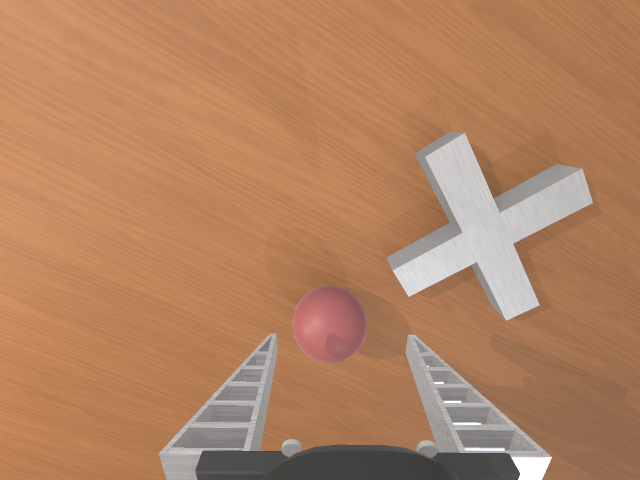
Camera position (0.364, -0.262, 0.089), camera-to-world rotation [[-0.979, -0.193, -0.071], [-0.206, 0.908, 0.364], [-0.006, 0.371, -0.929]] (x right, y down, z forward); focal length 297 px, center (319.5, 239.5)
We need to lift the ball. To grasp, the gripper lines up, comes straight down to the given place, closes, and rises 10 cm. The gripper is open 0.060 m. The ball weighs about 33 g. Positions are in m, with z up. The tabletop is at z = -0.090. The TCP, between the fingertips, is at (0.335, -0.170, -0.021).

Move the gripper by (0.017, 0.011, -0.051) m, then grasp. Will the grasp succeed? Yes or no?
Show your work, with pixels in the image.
Open fingertips: (259, 296) and (354, 297)
Their height above the table: 0.018 m
Way in: a finger hits the ball at (357, 323).
Answer: No

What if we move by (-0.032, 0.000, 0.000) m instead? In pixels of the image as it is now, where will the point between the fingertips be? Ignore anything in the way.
(408, 354)

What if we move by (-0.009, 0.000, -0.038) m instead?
(352, 301)

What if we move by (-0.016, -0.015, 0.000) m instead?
(385, 322)
